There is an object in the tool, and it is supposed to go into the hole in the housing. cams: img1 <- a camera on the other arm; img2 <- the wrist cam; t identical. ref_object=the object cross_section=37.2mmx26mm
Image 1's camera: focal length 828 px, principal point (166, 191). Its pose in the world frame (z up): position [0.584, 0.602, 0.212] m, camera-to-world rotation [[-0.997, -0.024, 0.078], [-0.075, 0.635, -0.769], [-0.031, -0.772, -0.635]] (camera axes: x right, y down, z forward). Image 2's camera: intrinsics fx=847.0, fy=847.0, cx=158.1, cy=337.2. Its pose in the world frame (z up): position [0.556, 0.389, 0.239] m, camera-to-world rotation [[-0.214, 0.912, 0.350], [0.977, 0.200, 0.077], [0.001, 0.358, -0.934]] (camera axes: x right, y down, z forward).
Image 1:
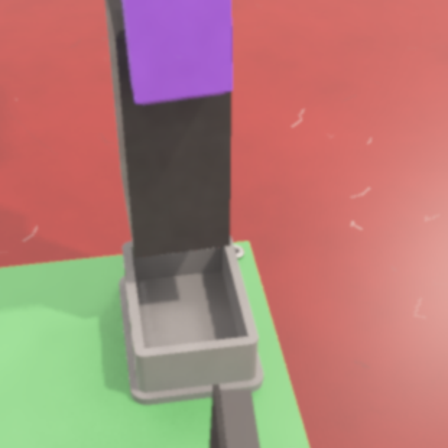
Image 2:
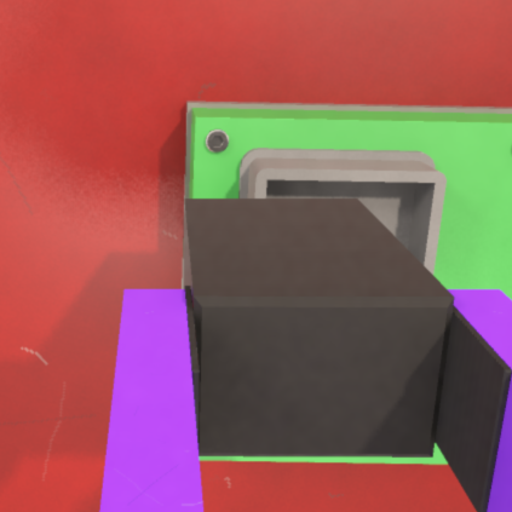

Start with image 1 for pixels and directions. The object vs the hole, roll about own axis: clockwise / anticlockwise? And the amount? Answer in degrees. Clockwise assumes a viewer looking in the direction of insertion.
1° anticlockwise
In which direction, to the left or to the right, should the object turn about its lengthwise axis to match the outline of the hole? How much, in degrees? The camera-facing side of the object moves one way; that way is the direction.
1° left
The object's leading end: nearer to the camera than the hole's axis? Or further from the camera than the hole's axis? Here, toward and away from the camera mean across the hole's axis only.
further
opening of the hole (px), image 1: (186, 289)
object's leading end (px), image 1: (172, 211)
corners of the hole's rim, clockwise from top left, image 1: (130, 247), (222, 237), (248, 336), (144, 348)
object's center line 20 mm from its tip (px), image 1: (170, 155)
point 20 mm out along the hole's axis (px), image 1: (185, 236)
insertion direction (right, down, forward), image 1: [0.03, 0.77, 0.63]
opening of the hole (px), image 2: (345, 239)
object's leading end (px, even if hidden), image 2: (267, 255)
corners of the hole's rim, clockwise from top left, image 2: (267, 179), (435, 182), (419, 296), (259, 293)
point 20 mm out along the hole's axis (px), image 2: (364, 263)
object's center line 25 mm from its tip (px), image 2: (281, 291)
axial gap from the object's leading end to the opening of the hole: 0.0119 m
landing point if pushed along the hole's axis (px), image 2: (261, 241)
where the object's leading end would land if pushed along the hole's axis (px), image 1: (173, 241)
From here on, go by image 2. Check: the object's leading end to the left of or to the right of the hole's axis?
left
